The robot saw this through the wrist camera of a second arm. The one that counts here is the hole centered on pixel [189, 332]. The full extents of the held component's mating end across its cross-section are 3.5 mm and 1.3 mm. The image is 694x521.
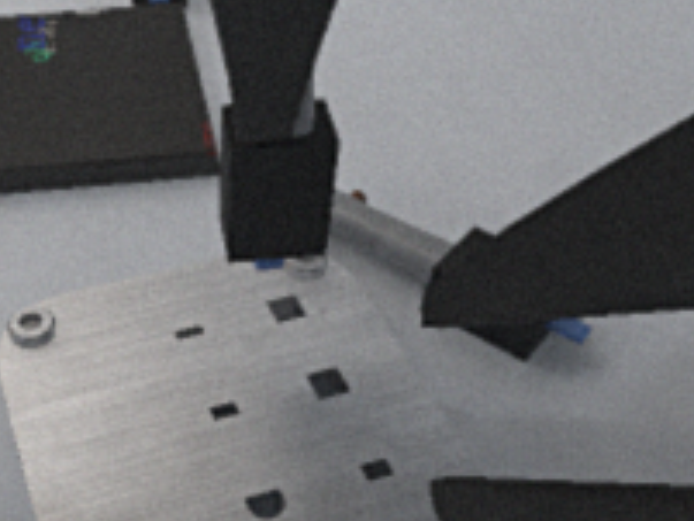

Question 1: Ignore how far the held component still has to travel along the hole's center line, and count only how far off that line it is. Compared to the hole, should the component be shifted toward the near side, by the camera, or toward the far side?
Toward the far side, 1.6 mm.

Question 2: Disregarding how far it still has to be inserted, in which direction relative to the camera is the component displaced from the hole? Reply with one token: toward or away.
toward

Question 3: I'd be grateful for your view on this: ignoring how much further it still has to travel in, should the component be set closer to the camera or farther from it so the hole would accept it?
farther

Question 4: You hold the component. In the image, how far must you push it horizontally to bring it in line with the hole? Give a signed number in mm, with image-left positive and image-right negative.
+9.6 mm

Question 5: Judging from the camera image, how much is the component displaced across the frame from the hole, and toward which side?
9.6 mm toward the right
